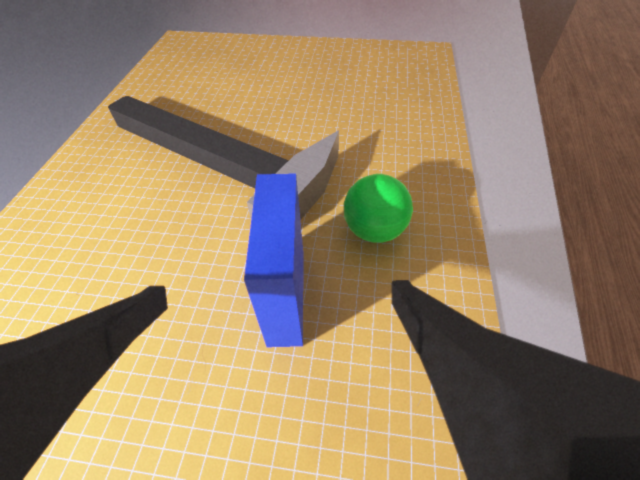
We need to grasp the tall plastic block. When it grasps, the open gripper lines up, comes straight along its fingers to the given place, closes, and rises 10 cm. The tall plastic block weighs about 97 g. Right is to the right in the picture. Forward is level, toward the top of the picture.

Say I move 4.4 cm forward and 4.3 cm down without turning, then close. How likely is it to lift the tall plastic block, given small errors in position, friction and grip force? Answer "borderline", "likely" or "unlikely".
likely

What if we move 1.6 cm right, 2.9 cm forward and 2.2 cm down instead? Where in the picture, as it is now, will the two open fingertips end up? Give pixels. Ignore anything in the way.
[230, 267] and [410, 263]

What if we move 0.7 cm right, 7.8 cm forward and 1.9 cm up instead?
[210, 136] and [392, 131]

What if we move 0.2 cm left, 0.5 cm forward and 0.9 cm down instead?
[173, 297] and [382, 292]

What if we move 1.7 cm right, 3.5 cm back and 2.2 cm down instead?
[208, 406] and [440, 401]
